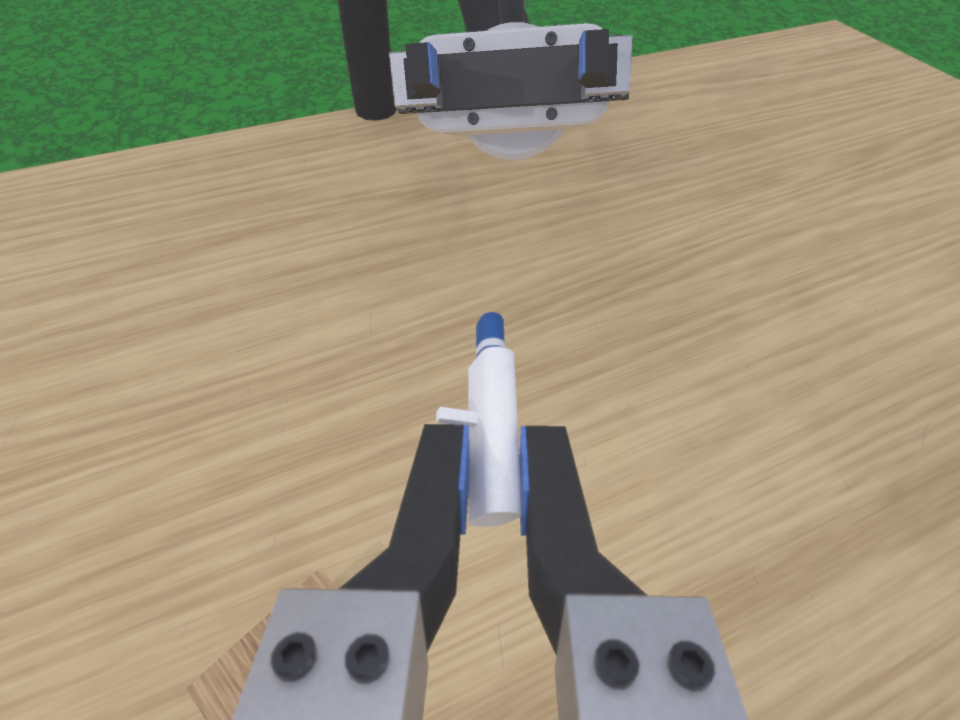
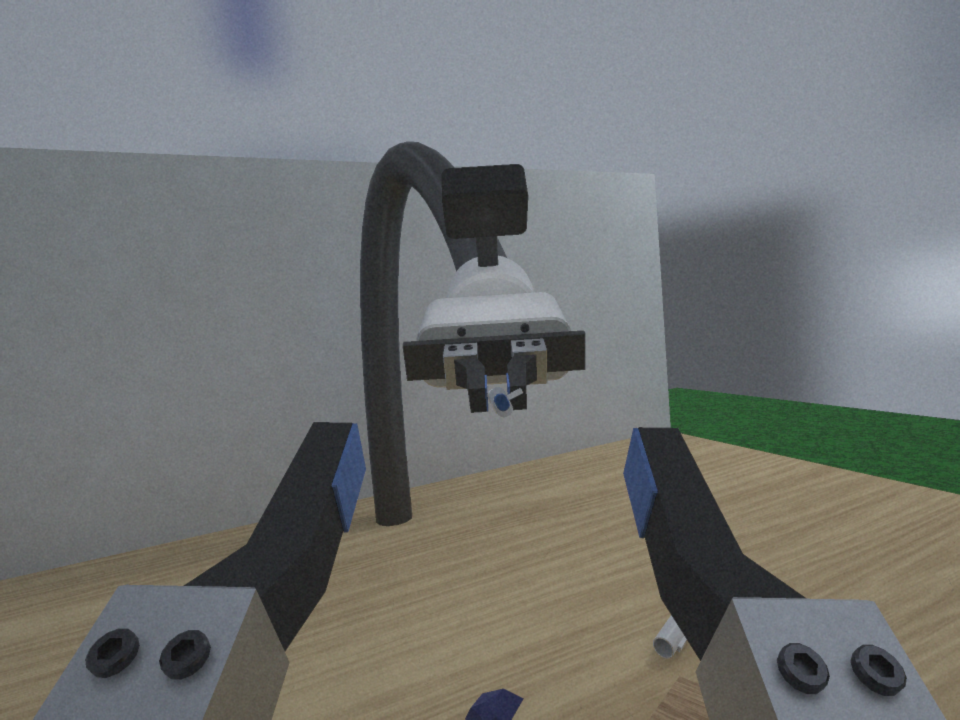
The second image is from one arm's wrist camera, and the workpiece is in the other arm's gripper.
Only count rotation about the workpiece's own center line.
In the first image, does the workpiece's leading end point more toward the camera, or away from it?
away

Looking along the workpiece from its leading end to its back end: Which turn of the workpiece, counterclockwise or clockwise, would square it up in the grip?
clockwise

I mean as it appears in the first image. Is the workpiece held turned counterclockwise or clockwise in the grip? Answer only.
clockwise

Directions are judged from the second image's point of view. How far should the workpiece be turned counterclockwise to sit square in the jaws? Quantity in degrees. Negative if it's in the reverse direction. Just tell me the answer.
-23
